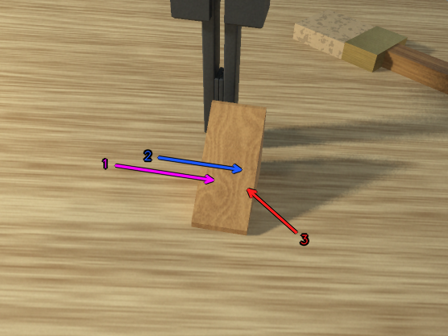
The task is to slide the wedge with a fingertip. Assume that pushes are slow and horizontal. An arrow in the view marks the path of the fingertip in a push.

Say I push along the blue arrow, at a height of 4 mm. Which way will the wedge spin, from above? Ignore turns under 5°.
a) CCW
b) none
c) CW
c
